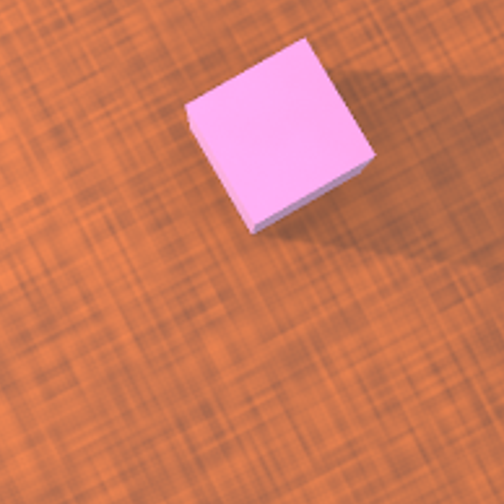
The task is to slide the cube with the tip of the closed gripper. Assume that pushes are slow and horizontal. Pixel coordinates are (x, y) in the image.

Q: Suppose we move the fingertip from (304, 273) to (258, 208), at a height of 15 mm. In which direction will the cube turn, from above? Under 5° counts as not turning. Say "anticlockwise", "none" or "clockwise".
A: clockwise
